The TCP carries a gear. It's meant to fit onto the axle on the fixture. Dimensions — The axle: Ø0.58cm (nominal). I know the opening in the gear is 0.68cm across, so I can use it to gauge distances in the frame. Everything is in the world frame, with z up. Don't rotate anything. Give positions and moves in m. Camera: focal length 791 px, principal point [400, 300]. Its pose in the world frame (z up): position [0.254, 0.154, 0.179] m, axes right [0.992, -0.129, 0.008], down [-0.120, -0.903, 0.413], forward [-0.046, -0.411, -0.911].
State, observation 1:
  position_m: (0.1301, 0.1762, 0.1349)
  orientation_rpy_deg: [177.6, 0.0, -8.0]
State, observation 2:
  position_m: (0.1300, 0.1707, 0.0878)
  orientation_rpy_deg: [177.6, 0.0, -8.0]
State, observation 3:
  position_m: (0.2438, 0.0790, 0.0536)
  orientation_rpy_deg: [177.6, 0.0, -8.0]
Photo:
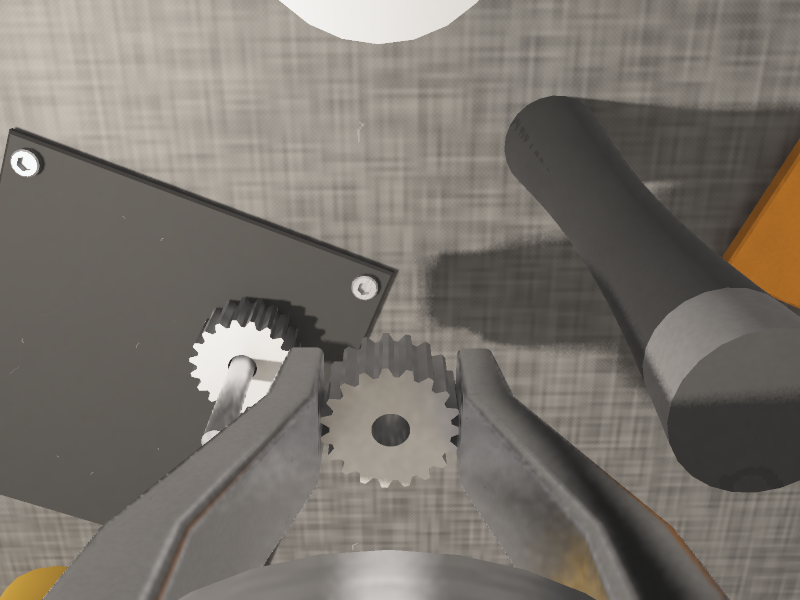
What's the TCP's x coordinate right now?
0.2438
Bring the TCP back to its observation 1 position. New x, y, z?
(0.1301, 0.1762, 0.1349)
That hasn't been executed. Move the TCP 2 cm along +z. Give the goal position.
(0.2438, 0.0790, 0.0736)
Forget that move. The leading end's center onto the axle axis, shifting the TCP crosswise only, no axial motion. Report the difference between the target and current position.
(-0.0366, -0.0090, 0.0000)
